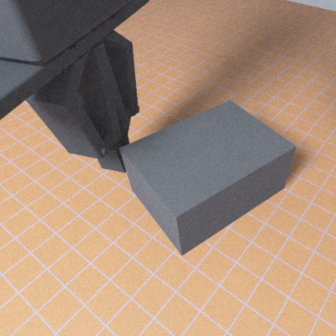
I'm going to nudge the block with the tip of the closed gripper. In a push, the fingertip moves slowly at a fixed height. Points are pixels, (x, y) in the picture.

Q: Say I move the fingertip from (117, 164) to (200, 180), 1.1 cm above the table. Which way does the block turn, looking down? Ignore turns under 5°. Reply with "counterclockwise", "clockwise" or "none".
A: counterclockwise
